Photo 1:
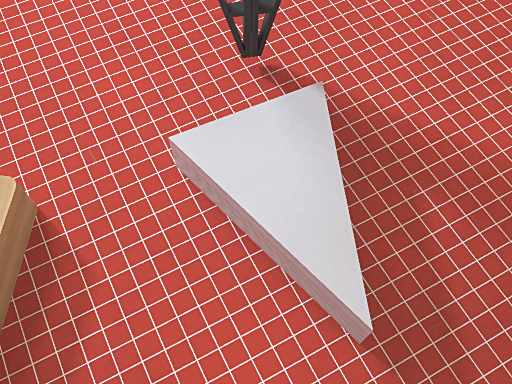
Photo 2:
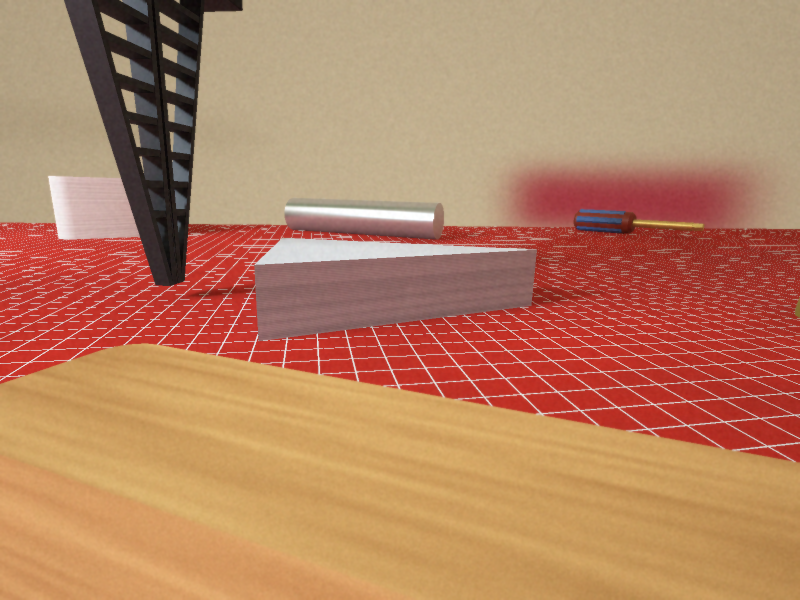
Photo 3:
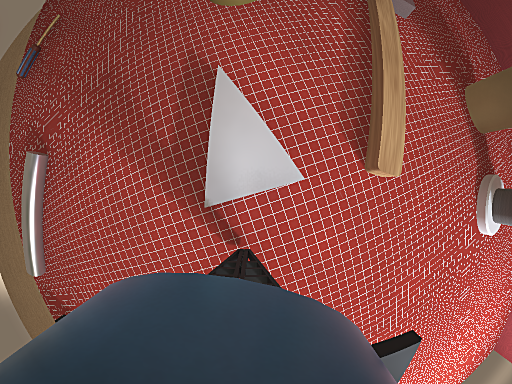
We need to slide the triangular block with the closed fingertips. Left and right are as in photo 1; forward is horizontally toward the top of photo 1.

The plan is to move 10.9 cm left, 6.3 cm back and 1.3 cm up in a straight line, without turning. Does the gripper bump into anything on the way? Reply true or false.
false
